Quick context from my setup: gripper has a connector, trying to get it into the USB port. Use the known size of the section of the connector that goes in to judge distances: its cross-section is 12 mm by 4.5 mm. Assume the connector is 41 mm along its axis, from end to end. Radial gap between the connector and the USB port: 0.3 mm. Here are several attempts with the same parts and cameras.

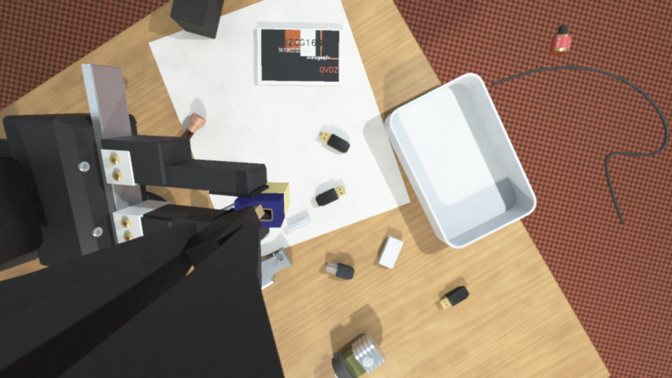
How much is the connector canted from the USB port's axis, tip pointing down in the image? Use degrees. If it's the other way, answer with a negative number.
2
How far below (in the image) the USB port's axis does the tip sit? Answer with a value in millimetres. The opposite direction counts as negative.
-2
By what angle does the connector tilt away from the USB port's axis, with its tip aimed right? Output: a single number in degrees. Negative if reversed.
5
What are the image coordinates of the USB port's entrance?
(257, 214)
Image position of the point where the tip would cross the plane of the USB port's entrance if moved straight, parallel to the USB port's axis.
(253, 209)

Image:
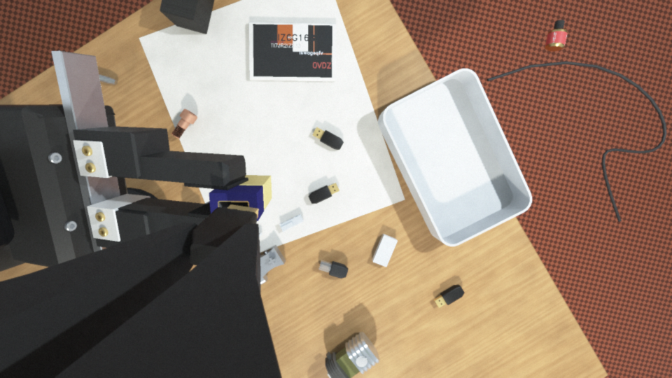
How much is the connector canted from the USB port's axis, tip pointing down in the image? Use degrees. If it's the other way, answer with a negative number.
0
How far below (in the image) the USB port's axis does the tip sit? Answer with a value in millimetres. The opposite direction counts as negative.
2
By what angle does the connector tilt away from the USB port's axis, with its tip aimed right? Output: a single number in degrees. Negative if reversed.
0
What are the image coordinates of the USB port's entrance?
(233, 207)
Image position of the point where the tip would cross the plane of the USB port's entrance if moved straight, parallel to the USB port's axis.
(244, 210)

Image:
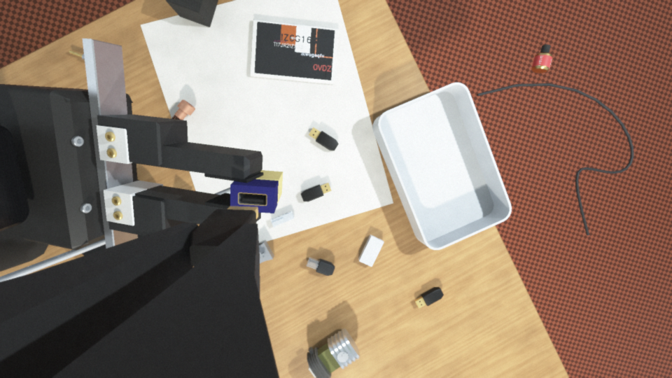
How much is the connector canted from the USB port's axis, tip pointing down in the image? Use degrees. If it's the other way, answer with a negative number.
0
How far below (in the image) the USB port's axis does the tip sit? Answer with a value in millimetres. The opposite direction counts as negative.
2
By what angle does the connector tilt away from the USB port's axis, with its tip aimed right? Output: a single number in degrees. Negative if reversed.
2
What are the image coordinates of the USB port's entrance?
(252, 199)
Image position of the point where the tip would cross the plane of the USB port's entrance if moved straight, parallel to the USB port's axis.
(249, 203)

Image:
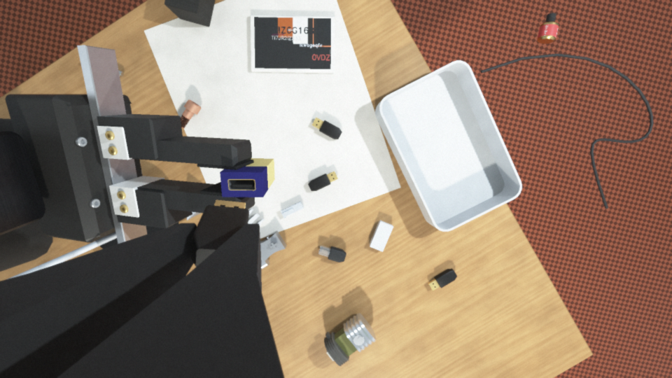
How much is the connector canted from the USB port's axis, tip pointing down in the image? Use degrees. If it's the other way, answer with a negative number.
-4
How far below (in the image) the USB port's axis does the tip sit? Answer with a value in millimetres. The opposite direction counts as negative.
3
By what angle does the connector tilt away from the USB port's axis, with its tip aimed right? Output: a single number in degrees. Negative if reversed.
-10
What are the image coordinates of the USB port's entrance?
(241, 184)
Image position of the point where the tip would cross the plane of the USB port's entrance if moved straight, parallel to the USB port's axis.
(243, 190)

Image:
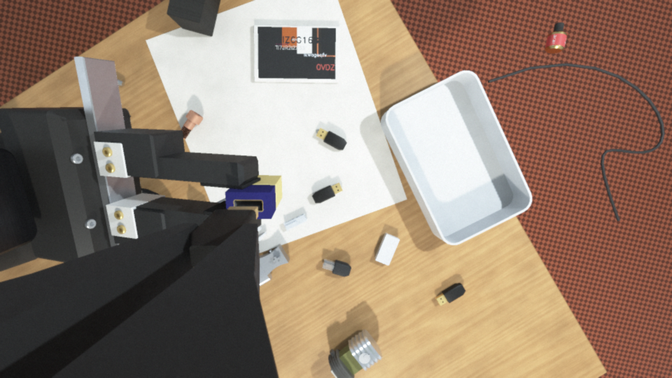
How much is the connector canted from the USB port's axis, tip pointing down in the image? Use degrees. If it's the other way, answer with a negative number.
0
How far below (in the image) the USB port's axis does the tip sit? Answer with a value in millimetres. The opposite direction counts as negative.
0
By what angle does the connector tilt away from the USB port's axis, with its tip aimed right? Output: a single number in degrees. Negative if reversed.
0
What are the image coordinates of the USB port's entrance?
(248, 205)
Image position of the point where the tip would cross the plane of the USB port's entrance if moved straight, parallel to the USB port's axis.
(248, 205)

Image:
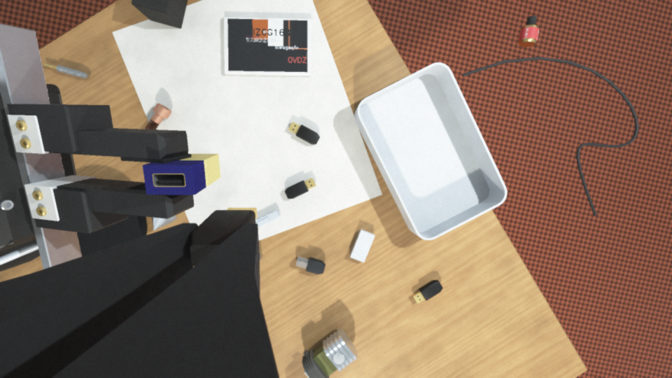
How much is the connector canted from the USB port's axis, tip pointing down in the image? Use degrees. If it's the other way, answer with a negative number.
0
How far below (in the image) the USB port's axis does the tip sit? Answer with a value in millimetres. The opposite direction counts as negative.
14
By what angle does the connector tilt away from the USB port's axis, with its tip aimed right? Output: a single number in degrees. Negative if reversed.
0
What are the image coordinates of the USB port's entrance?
(169, 180)
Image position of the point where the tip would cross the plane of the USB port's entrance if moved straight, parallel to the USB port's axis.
(243, 211)

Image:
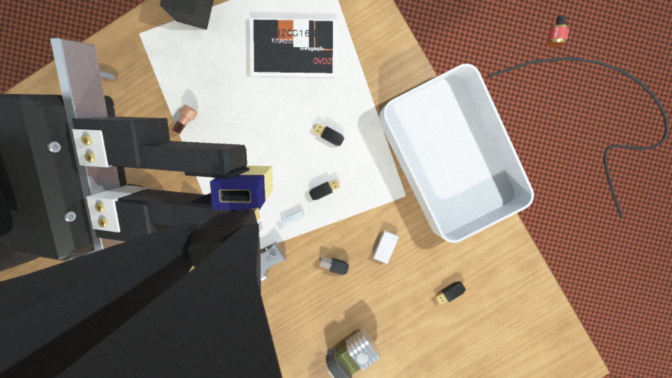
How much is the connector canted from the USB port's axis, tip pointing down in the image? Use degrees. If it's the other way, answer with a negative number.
3
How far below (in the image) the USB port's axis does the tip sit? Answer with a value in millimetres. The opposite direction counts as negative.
8
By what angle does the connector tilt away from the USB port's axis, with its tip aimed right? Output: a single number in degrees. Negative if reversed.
1
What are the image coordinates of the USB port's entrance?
(234, 196)
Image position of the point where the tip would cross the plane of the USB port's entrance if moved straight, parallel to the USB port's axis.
(246, 214)

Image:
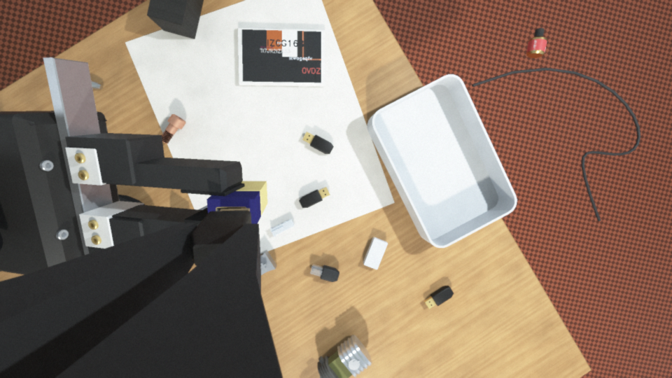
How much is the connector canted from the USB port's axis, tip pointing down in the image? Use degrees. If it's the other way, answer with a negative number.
1
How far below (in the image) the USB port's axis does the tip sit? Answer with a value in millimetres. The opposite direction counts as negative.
0
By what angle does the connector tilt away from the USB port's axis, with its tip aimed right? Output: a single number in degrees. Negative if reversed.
-5
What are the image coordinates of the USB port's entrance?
(231, 213)
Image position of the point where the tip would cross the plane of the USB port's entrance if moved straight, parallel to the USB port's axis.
(236, 212)
